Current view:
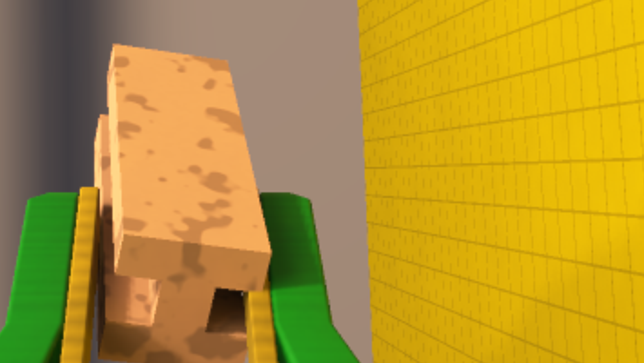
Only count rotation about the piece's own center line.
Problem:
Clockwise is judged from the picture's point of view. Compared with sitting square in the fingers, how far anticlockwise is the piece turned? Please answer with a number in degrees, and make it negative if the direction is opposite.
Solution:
-11
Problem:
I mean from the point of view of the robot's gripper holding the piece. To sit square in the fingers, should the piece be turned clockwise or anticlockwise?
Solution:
Anticlockwise
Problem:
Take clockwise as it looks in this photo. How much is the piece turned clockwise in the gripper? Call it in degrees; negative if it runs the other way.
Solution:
11
